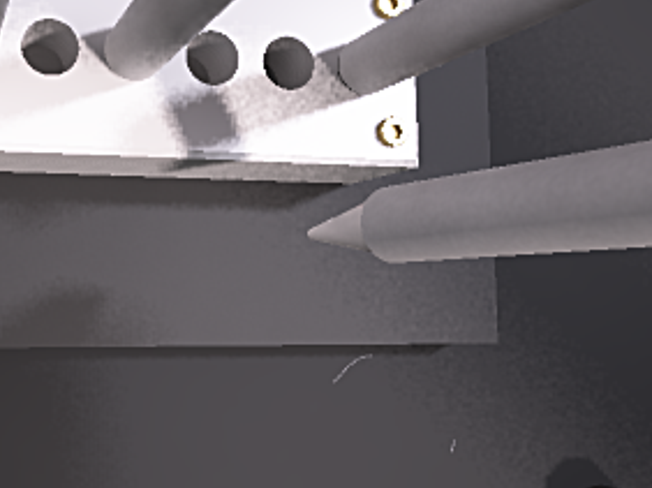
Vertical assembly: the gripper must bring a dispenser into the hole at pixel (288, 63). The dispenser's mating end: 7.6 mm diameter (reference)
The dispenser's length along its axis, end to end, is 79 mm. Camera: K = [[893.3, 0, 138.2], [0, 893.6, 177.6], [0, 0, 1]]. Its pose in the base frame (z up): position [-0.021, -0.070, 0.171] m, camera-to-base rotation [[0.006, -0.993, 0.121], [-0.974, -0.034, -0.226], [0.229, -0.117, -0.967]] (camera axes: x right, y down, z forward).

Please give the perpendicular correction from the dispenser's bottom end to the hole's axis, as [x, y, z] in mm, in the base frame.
[28.5, -2.5, 0.0]

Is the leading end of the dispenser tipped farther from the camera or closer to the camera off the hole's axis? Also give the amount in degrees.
Closer, 11°

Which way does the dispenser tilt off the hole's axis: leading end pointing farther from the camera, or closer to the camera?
Closer

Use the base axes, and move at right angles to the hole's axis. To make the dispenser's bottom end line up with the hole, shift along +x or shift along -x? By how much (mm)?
+x, 28.5 mm

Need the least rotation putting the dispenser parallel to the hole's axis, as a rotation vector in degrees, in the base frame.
[-12, -1, 0]

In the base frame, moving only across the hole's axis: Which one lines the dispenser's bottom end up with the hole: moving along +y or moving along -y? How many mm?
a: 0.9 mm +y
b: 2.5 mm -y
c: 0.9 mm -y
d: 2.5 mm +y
b

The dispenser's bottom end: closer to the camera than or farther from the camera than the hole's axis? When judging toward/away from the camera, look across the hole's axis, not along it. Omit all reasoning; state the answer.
Closer

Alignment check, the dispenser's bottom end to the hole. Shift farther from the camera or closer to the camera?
Farther
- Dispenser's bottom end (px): (311, 234)
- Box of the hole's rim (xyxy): [263, 36, 314, 89]
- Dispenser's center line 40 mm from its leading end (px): (543, 206)
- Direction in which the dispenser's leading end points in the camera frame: [-0.42, 0.13, 0.90]
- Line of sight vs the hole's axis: 27°
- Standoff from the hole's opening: 13.4 mm
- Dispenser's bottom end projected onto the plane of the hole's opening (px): (276, 238)
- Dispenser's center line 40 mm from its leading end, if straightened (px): (478, 211)
